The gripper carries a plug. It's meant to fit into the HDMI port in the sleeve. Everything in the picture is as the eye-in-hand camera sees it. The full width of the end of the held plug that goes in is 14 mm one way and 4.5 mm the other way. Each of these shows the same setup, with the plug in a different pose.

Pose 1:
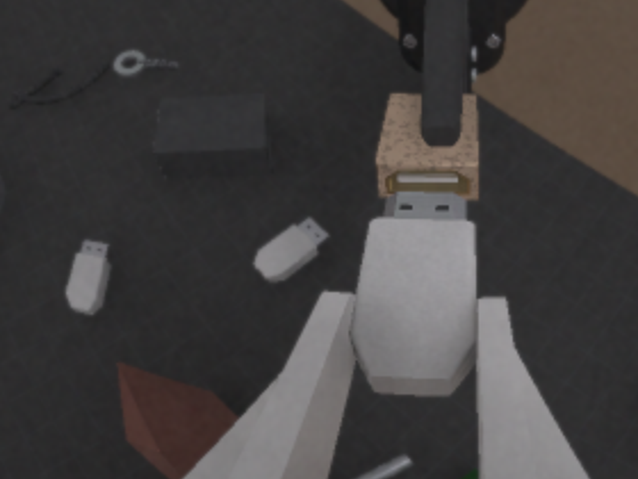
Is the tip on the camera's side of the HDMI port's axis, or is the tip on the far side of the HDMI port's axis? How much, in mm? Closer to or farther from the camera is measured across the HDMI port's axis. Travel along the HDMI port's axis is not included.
0.0 mm
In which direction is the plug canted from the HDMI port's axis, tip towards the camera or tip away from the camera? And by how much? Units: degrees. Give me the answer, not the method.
0°
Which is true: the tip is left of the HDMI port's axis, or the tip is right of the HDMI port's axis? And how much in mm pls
0.0 mm
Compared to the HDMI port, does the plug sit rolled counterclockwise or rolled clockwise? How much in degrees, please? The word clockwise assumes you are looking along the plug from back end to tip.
0°
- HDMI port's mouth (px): (427, 182)

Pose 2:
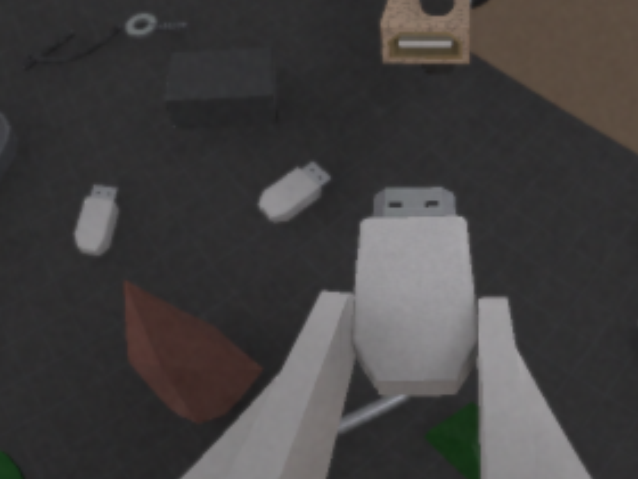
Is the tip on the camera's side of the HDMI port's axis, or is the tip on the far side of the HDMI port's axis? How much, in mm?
far side, 14.9 mm
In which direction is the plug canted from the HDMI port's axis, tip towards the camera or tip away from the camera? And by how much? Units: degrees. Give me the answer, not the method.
towards, 2°
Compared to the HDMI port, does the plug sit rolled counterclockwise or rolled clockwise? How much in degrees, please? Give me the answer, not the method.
0°
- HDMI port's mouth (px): (425, 45)

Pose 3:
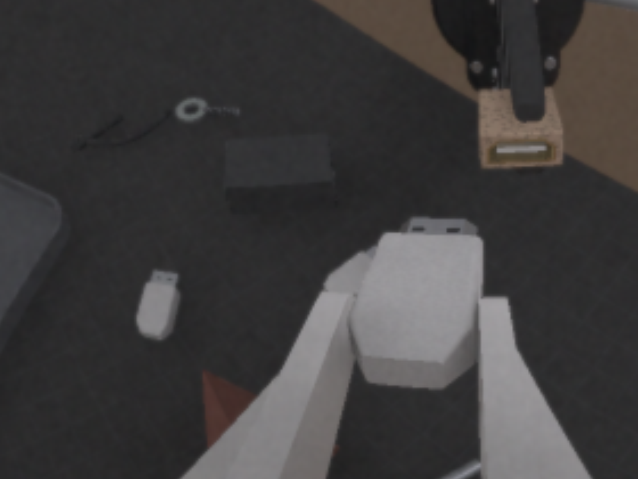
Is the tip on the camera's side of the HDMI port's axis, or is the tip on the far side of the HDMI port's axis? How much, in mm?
far side, 0.8 mm
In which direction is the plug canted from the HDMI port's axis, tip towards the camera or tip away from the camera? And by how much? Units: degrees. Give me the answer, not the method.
away, 8°
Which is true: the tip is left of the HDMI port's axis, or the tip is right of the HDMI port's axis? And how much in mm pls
left, 16.5 mm
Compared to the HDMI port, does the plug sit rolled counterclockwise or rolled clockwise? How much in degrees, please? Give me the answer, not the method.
0°
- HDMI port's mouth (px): (521, 151)

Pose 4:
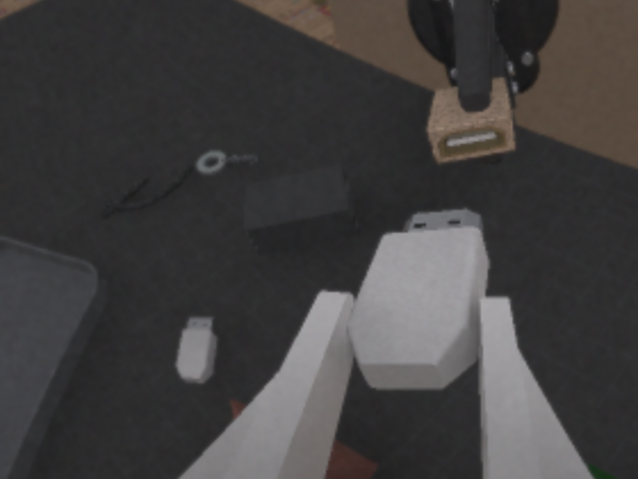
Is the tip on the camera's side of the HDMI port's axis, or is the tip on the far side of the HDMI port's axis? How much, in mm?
far side, 1.6 mm
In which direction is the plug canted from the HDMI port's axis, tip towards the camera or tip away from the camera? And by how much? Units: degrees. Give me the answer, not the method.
away, 2°
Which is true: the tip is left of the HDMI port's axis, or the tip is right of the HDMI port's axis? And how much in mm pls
left, 4.3 mm
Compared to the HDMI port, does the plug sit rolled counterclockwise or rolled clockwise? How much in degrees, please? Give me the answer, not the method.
clockwise, 1°
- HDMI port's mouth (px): (471, 141)

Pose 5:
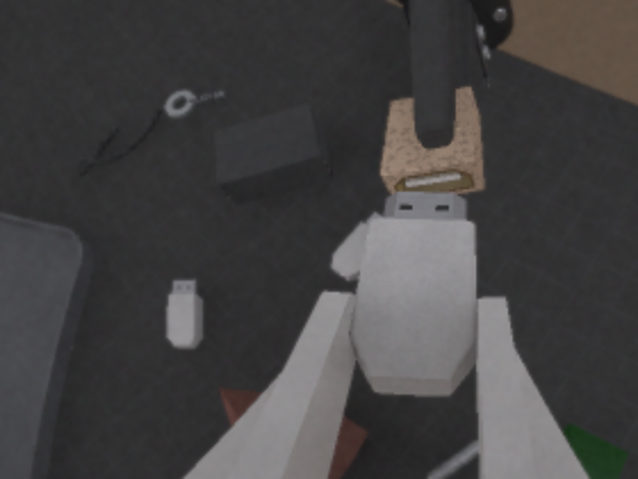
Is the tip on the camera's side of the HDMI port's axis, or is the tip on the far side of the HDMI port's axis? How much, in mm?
camera's side, 5.2 mm
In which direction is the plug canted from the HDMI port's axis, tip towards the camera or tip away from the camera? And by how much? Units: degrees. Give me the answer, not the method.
away, 5°
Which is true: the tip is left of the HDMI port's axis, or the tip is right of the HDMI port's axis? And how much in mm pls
left, 1.1 mm
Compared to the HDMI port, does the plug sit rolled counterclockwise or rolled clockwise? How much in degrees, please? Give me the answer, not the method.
clockwise, 14°
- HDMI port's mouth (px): (432, 183)

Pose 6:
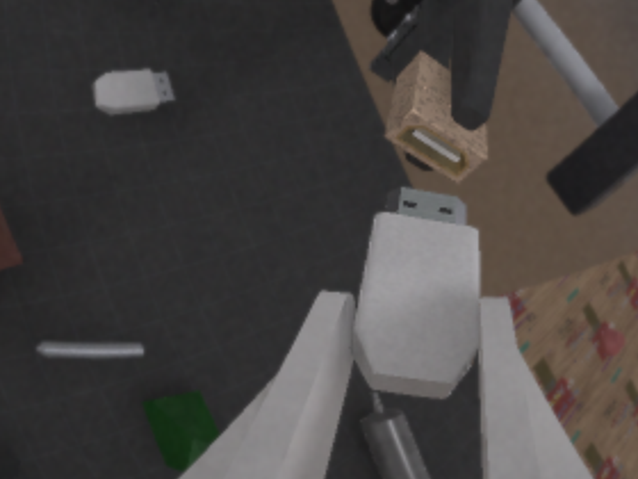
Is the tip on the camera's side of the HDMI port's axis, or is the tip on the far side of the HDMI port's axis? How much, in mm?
far side, 1.4 mm
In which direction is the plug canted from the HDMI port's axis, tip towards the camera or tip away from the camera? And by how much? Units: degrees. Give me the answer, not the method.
0°
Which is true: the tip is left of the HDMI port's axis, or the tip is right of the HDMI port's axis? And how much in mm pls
left, 1.0 mm
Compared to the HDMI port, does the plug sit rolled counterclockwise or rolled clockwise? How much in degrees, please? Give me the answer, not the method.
counterclockwise, 28°
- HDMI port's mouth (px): (436, 149)

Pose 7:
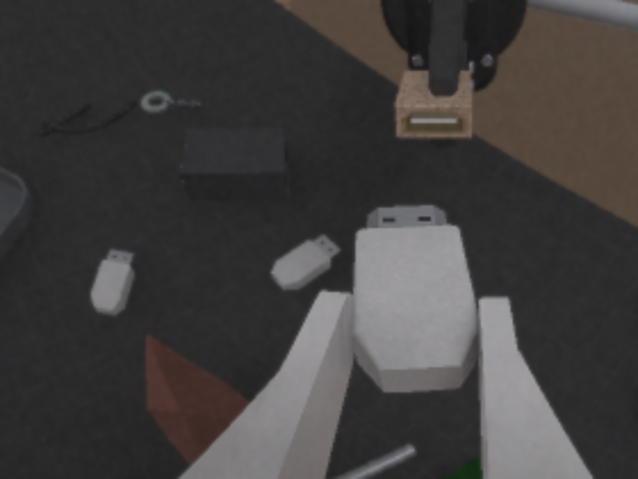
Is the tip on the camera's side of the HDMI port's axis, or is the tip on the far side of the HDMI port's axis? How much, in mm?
far side, 0.6 mm
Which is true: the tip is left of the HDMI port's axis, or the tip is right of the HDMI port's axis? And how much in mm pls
left, 2.8 mm
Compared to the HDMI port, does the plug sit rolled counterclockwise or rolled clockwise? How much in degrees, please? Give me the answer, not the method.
clockwise, 1°
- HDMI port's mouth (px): (433, 122)

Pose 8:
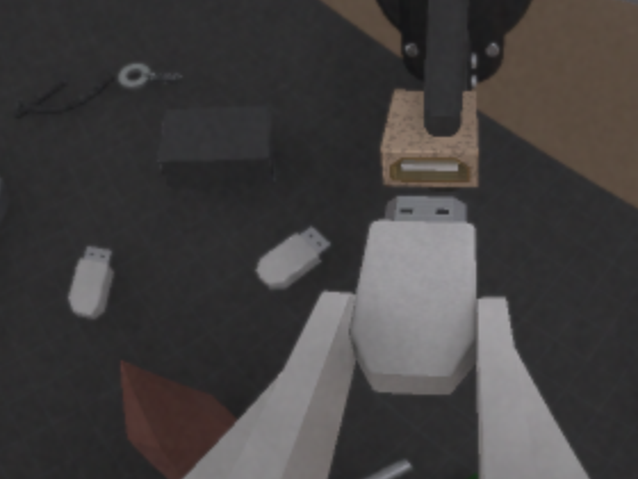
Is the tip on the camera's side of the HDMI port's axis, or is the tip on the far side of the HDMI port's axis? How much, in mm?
0.0 mm
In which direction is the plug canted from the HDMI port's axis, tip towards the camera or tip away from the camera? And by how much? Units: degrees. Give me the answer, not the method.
0°
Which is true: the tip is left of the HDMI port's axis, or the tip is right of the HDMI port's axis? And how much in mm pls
left, 0.1 mm
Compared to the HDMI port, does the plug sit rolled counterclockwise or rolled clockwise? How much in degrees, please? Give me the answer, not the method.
0°
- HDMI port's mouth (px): (429, 170)
